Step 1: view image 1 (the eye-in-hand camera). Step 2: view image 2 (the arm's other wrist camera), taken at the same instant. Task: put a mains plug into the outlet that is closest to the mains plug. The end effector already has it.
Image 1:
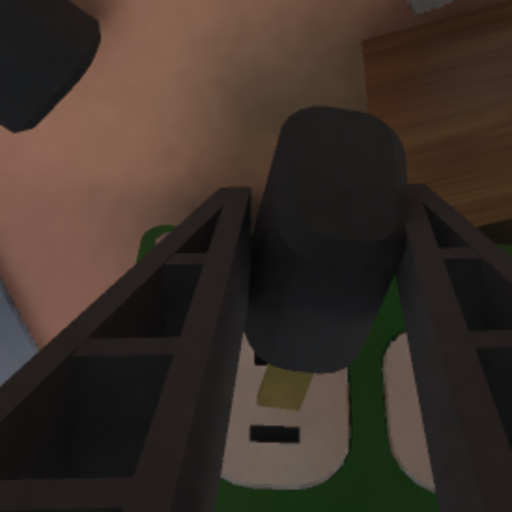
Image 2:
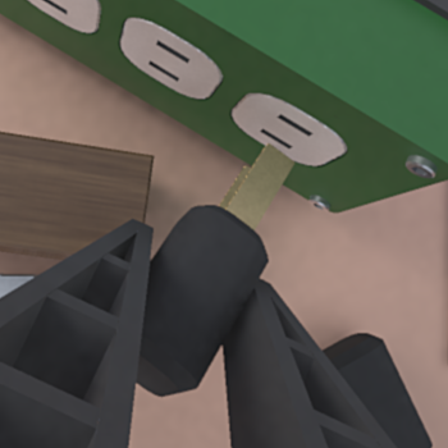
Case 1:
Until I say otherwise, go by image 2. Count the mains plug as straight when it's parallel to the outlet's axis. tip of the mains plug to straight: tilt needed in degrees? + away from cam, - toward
-12°
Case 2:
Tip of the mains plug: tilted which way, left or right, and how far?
4° to the right
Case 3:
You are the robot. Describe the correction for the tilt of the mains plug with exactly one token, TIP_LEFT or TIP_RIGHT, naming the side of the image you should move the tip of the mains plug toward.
TIP_LEFT
